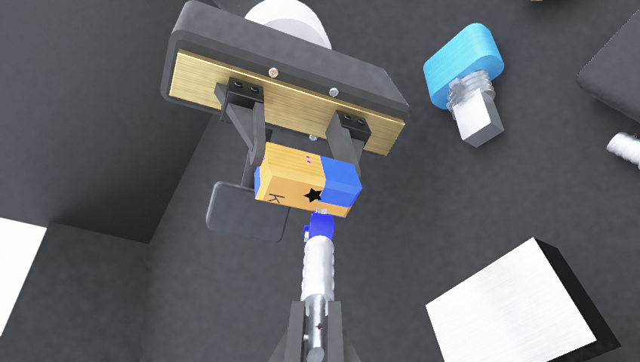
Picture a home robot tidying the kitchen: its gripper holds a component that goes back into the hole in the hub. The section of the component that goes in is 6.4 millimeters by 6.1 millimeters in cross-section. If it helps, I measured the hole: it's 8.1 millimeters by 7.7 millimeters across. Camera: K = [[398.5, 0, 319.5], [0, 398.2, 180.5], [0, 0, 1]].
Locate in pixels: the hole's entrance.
(313, 195)
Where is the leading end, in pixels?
(320, 213)
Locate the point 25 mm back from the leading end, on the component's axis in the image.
(318, 259)
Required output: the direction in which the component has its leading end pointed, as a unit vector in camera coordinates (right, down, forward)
[0.02, -0.56, 0.83]
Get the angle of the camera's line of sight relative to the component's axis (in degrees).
39
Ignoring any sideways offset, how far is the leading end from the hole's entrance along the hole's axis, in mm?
8.9 mm
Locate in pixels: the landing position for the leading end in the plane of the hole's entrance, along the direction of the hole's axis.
(317, 198)
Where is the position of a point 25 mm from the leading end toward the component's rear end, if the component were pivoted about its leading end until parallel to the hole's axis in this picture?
(331, 262)
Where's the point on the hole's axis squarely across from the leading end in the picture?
(316, 210)
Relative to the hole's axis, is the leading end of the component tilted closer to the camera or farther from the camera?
Farther
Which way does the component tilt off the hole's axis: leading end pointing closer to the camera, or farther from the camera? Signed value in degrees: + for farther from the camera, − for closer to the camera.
5
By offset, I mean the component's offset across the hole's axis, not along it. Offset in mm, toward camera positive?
-1.9 mm
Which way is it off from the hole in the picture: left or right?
Right
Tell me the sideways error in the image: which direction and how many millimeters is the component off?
Right, 1.2 mm
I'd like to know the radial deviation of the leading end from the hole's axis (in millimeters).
2.3
